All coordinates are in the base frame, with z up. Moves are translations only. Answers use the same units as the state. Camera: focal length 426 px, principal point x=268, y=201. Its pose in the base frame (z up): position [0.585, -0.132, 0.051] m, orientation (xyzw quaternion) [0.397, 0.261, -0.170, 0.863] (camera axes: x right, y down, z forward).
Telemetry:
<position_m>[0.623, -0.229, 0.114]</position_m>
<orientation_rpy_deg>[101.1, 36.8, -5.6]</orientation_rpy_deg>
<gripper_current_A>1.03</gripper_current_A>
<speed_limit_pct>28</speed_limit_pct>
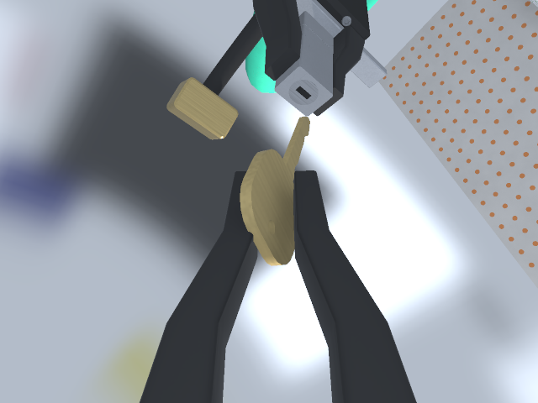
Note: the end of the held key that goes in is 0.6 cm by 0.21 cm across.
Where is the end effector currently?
[0.623, -0.229, 0.114]
